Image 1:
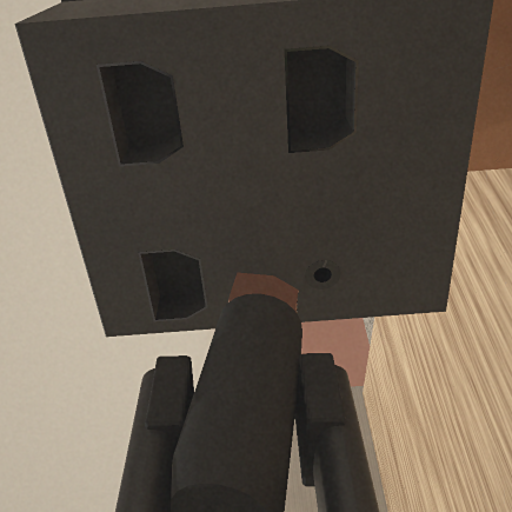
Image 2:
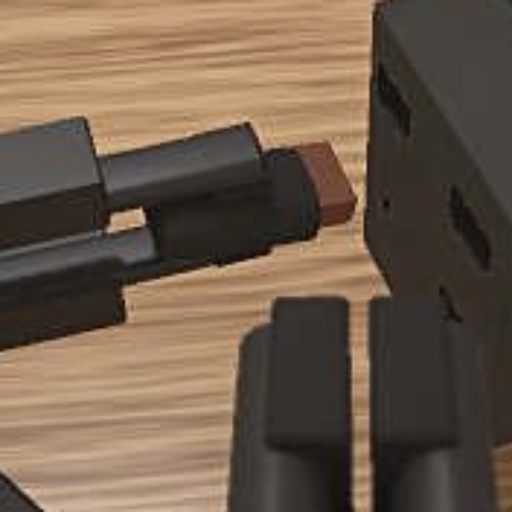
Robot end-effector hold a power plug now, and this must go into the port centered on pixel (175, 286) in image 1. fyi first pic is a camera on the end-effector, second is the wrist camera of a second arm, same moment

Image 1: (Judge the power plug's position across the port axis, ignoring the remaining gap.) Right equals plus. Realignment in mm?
-23.3 mm
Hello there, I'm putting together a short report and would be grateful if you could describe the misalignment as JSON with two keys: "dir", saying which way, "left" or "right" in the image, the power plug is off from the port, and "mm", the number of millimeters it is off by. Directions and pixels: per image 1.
{"dir": "right", "mm": 23.3}
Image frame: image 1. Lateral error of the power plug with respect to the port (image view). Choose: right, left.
Right
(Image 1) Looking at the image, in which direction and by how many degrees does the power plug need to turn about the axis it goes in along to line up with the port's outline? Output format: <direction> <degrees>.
counterclockwise 4.1
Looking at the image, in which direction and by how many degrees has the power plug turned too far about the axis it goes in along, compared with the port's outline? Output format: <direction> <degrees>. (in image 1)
clockwise 4.1
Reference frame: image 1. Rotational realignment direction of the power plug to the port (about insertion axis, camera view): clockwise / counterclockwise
counterclockwise
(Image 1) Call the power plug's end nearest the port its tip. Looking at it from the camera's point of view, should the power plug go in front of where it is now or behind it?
behind
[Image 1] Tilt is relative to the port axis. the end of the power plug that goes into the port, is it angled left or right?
right
